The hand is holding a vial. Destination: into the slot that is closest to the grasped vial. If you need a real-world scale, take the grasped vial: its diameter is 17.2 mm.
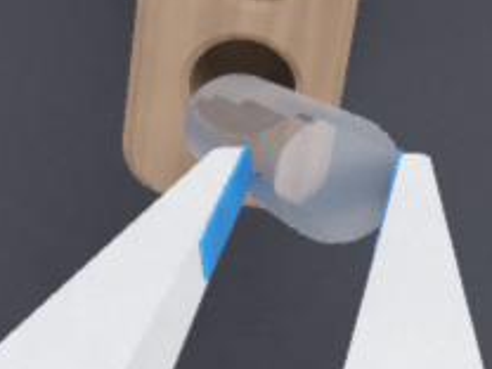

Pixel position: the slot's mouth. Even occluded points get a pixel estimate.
(242, 90)
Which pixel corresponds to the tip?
(236, 124)
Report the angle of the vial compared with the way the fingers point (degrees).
35
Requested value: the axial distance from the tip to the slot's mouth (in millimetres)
15.3
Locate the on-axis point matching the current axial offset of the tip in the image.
(236, 122)
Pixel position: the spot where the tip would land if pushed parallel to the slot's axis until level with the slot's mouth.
(242, 92)
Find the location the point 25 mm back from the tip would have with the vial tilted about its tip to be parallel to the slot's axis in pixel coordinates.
(224, 188)
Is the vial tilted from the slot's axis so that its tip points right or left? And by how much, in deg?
16 degrees left
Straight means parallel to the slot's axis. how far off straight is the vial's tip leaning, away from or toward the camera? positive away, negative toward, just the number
+17°
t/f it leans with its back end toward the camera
true
